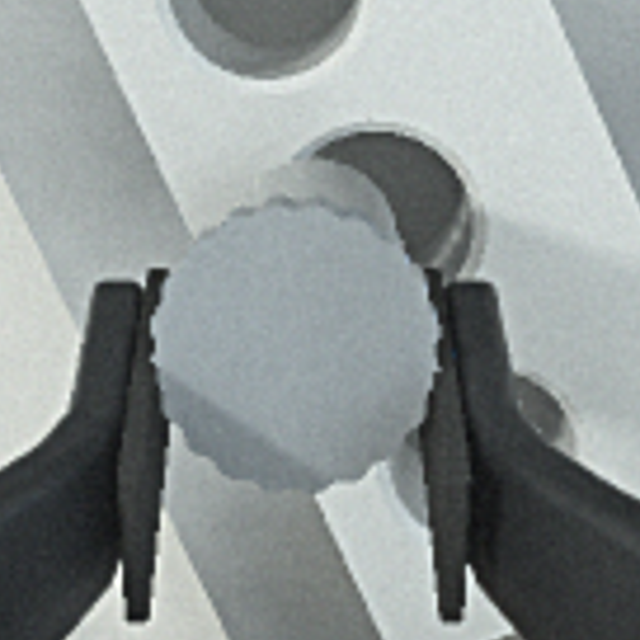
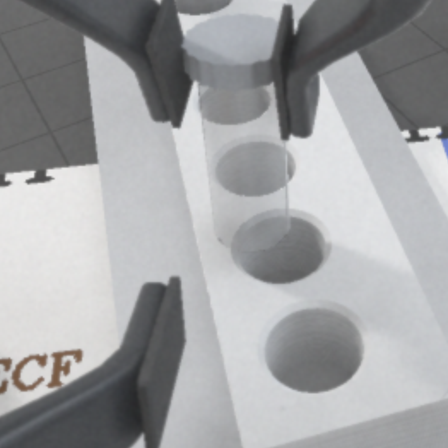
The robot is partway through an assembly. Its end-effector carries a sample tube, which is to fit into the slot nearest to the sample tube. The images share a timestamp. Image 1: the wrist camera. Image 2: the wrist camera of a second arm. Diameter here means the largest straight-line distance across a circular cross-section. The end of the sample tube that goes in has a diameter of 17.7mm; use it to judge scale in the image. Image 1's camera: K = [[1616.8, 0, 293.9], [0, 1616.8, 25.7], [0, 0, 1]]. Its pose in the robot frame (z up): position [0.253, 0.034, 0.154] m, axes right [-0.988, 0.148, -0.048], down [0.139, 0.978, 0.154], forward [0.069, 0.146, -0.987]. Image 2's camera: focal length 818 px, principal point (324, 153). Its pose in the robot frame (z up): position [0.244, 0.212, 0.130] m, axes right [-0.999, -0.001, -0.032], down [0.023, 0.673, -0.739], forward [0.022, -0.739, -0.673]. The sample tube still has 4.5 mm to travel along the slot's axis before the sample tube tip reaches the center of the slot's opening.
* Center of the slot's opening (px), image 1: (376, 228)
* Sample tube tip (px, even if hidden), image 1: (314, 240)
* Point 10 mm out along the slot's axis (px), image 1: (376, 255)
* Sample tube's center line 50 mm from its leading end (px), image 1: (294, 349)
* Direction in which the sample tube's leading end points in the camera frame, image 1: [0.04, -0.03, 1.00]
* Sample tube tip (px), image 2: (252, 229)
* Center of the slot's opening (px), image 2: (281, 244)
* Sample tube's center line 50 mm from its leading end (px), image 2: (237, 38)
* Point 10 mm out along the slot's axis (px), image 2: (278, 215)
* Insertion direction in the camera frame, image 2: [0.03, 0.74, 0.67]
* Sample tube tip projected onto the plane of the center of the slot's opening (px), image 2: (254, 242)
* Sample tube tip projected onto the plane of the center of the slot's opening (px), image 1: (315, 228)
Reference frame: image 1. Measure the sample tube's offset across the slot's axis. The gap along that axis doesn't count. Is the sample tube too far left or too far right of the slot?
left
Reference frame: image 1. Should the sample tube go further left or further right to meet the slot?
right
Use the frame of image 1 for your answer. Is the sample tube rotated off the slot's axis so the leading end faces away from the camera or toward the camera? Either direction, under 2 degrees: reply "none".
Away
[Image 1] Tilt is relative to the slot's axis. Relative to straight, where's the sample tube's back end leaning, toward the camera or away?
It's leaning toward the camera.
